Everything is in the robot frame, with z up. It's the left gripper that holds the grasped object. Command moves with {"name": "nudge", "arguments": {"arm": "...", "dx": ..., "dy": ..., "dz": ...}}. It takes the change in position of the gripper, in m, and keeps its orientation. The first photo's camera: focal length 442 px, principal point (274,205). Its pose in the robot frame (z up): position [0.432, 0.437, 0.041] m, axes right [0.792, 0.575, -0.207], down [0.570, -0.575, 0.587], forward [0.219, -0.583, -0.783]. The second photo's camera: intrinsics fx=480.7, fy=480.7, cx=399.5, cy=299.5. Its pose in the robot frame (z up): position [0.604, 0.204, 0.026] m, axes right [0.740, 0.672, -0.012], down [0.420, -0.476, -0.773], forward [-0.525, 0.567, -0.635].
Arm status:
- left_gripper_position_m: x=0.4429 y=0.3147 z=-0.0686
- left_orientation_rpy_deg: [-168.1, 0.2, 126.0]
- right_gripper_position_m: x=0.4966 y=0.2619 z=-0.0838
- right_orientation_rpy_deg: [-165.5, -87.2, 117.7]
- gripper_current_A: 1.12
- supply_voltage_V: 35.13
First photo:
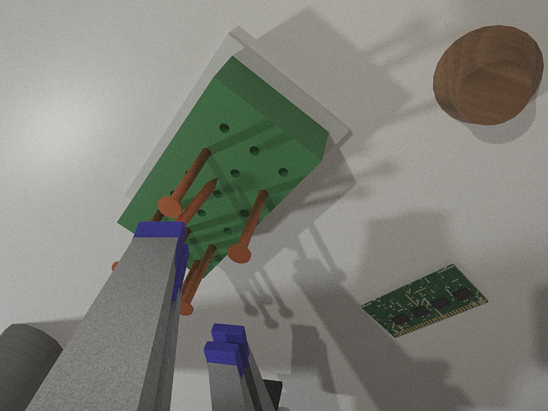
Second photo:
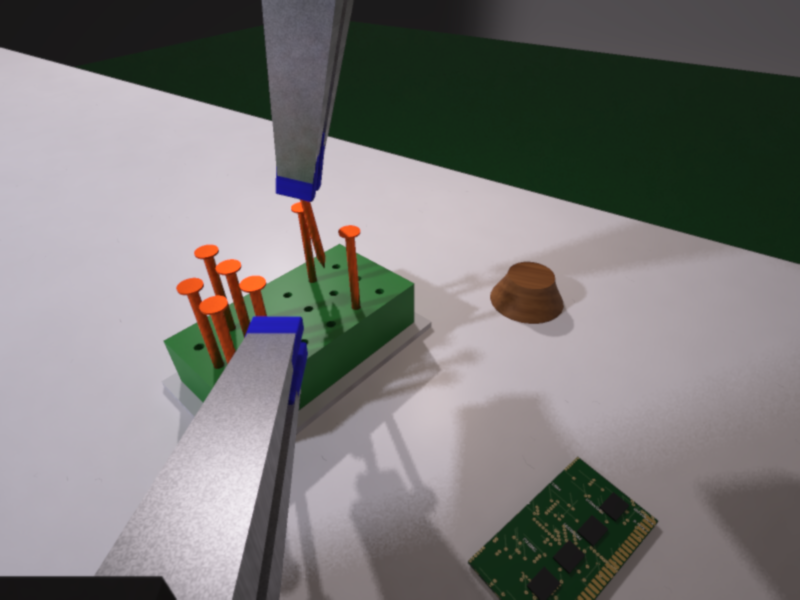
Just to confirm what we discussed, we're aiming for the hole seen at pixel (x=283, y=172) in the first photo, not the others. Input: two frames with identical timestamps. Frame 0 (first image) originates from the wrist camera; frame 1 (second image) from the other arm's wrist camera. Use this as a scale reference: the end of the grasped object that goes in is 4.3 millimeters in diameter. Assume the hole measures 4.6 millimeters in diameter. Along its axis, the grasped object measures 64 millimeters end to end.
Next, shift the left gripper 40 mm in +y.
{"name": "nudge", "arguments": {"arm": "left", "dx": 0.0000, "dy": 0.0400, "dz": 0.0000}}
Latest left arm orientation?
[-168.1, 0.2, 126.0]
